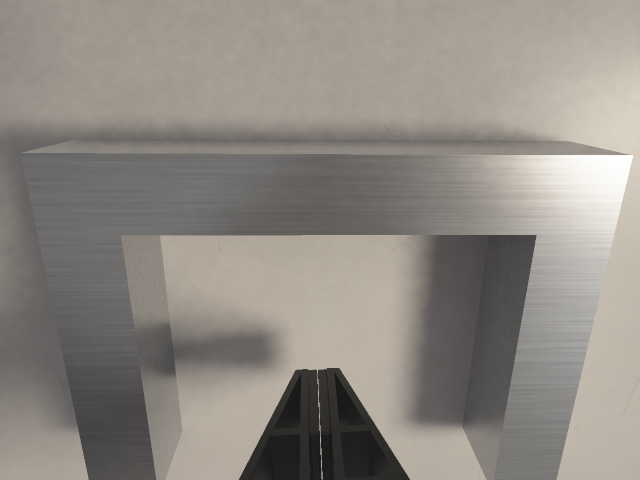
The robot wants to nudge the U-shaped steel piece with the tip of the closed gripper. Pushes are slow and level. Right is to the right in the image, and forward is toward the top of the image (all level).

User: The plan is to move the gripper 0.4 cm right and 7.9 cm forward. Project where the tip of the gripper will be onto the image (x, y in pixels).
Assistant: [335, 103]

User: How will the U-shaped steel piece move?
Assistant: It slides along with almost no turn.
